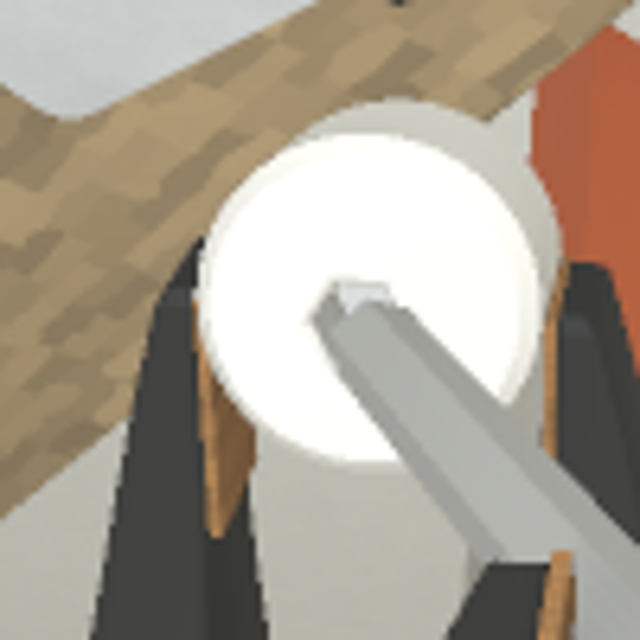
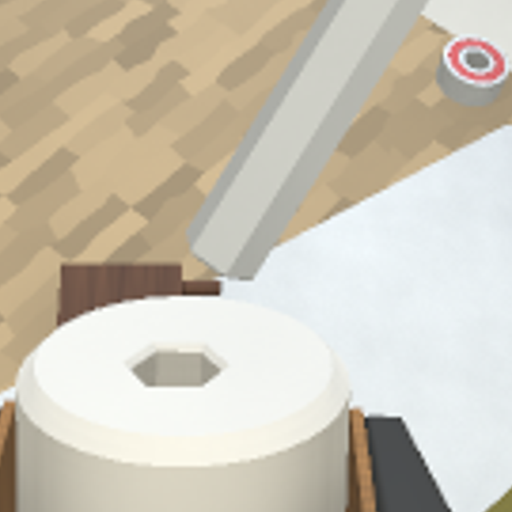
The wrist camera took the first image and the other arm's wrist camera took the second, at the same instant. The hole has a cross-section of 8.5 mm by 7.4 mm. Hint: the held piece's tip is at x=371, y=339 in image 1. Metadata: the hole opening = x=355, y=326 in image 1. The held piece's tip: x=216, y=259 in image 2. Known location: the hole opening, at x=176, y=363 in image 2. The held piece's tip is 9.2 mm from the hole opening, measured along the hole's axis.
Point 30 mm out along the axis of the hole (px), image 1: x=252, y=469
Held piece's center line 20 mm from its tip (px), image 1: x=449, y=430
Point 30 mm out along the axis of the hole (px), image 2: x=179, y=44
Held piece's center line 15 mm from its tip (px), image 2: x=299, y=125
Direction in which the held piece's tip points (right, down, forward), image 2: [-0.51, 0.85, 0.13]
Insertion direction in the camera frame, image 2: [-0.02, 0.99, 0.15]
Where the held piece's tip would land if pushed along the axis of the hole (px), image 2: x=214, y=352
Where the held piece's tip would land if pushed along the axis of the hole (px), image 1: x=395, y=303
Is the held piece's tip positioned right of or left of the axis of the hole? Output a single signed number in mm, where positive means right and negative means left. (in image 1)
3.6
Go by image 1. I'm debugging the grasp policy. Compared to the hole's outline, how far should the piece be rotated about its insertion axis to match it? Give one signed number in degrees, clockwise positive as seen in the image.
-18.1°
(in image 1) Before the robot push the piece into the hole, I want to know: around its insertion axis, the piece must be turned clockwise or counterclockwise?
Counterclockwise
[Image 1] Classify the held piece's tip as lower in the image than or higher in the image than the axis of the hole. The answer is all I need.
Higher
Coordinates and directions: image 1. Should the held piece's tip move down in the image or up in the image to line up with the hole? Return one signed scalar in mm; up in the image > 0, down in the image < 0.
-2.2
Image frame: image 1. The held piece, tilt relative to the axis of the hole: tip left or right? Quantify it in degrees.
29.8 deg left
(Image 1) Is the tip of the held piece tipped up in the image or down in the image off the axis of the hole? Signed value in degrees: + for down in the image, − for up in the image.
-1.4
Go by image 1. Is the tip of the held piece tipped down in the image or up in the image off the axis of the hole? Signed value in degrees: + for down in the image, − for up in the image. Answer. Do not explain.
-1.4
